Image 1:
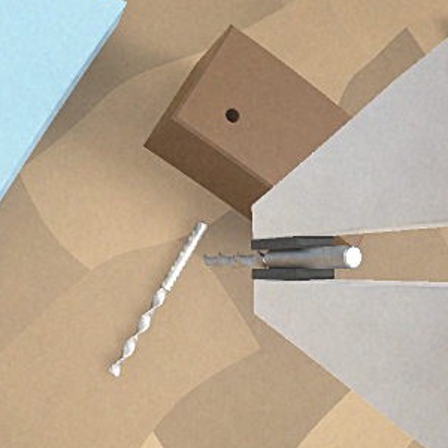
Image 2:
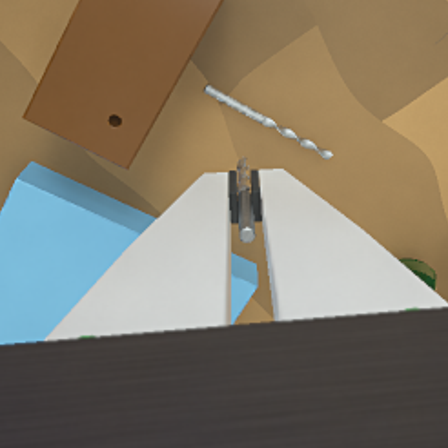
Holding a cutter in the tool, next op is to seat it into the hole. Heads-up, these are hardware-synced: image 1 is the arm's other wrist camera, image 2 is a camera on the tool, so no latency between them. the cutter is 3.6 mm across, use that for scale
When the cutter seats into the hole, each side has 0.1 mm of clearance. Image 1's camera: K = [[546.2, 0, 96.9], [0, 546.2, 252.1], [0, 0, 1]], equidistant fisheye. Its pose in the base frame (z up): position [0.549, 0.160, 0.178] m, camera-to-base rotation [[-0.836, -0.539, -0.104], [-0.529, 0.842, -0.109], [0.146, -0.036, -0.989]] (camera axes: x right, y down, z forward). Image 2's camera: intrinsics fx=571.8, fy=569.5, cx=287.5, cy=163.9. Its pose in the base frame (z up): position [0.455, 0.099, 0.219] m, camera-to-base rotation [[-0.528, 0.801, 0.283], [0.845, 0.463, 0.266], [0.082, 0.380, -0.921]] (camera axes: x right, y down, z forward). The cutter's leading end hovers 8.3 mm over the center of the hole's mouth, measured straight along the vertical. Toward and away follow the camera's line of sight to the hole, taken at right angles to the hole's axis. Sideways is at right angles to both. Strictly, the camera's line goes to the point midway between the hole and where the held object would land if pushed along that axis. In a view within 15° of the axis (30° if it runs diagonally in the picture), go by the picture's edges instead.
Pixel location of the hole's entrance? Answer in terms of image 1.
x=232, y=115

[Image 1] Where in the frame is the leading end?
x=206, y=260

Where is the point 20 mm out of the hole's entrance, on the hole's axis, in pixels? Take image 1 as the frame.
x=264, y=92

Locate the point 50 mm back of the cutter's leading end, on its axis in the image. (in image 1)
x=334, y=257

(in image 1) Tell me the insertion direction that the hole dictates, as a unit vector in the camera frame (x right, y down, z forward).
[-0.15, 0.04, 0.99]

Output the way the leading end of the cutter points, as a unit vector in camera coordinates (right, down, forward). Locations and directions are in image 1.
[-0.22, 0.02, 0.98]

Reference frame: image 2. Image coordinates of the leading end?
x=242, y=160

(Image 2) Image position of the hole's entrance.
x=114, y=121

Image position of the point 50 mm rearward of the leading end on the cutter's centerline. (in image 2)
x=246, y=226

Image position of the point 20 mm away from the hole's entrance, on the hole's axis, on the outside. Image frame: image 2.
x=100, y=143

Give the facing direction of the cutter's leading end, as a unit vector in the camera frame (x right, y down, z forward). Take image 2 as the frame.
[-0.09, -0.31, 0.95]

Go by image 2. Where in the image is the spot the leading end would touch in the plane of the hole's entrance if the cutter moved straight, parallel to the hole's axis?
x=242, y=151

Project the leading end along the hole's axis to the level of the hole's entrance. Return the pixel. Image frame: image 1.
x=195, y=261

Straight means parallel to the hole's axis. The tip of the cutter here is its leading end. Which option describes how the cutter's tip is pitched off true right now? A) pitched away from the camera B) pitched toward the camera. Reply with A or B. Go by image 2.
A
